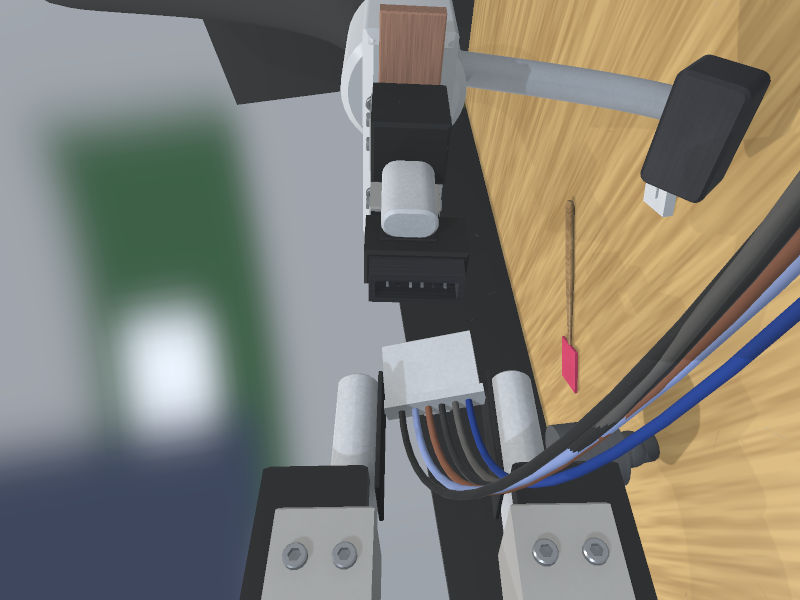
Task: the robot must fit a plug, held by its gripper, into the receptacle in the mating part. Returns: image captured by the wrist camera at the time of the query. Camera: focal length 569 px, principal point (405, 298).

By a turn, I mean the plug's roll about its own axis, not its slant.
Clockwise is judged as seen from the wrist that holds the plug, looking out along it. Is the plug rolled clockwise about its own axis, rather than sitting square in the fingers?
no

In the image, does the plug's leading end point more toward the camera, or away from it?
away
